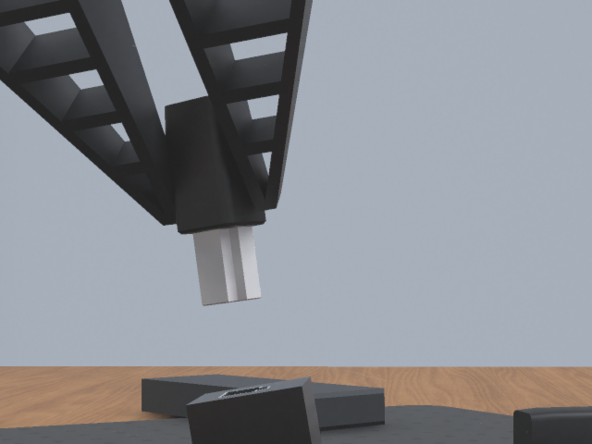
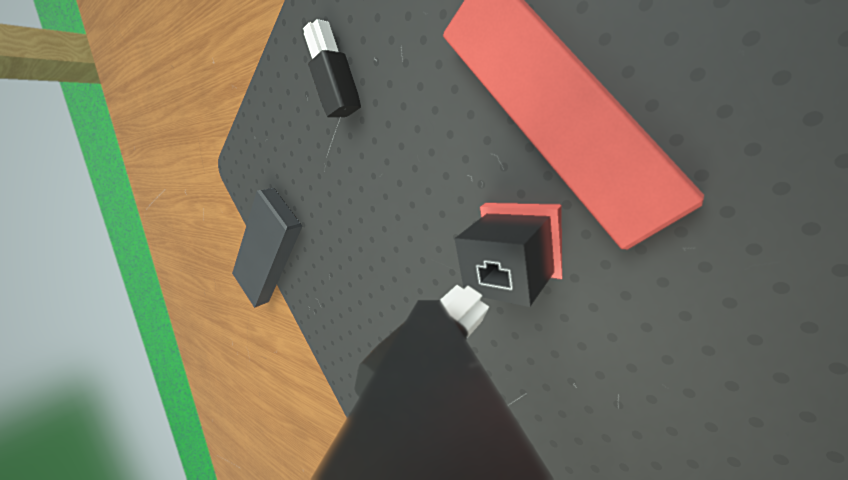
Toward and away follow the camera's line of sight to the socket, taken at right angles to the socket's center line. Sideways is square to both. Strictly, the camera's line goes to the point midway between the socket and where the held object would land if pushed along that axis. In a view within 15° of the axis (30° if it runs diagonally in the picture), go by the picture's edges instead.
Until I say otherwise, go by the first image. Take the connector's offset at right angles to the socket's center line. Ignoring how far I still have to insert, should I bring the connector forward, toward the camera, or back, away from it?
I should bring it back.
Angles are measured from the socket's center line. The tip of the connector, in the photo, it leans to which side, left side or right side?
left
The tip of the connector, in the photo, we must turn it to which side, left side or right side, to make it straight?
right
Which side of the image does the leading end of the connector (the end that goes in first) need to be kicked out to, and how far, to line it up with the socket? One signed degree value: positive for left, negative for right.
-2°
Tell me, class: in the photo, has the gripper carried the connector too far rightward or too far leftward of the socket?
It has carried it too far rightward.
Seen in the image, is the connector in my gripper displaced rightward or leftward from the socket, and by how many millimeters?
Rightward, 1.3 mm
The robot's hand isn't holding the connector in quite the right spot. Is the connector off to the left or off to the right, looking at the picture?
It's off to the right.
